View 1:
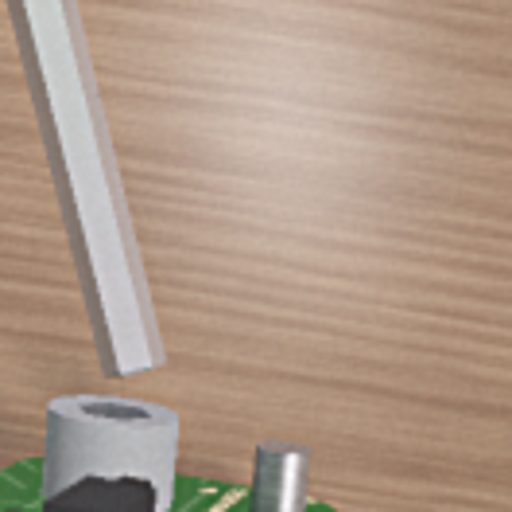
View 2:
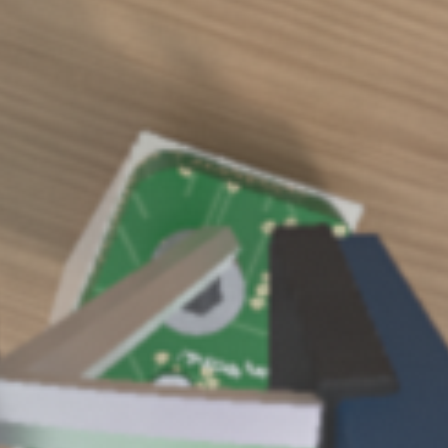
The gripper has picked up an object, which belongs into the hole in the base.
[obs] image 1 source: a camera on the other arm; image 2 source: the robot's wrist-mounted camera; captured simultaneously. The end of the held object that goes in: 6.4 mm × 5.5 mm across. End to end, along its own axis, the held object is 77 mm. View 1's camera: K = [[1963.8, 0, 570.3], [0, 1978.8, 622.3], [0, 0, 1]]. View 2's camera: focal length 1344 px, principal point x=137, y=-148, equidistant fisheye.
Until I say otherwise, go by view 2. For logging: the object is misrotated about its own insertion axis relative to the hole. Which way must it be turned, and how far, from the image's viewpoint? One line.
clockwise 22 degrees
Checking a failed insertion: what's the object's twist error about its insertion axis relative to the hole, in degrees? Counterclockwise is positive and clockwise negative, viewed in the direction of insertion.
22°
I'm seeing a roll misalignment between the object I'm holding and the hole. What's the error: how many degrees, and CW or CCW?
22° CCW
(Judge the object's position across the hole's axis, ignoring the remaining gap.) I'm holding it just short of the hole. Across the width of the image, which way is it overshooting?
To the right.
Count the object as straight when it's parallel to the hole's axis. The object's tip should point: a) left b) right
a
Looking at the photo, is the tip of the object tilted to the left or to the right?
To the right.
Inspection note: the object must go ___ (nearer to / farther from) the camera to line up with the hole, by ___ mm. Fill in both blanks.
Farther from, 6.8 mm
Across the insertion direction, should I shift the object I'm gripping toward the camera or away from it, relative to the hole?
I should shift it away from the camera.
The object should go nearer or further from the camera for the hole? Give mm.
Further, 6.8 mm.
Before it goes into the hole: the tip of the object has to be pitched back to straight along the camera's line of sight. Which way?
Toward the lens
